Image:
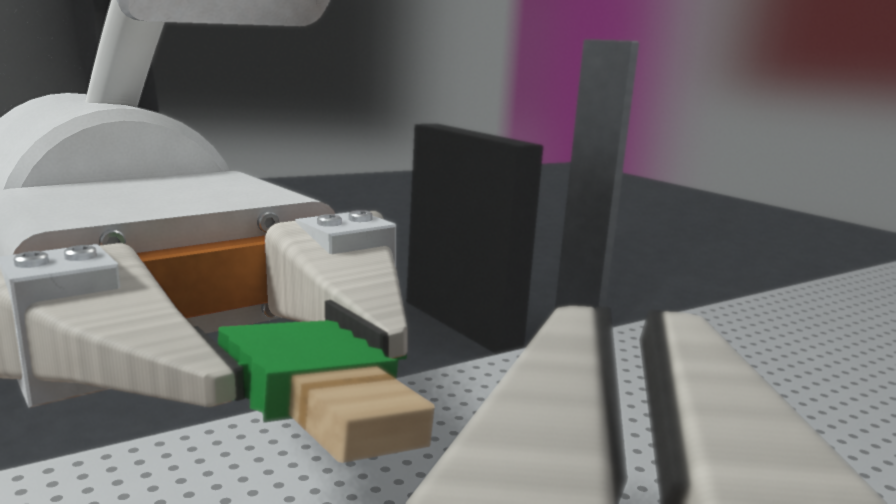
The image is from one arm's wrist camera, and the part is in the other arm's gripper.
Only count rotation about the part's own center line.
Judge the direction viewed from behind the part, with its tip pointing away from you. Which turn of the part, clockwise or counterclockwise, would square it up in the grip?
Clockwise
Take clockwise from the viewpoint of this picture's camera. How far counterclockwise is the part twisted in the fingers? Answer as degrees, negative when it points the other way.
-8
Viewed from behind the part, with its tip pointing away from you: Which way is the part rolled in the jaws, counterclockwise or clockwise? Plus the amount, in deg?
Counterclockwise, 8 deg
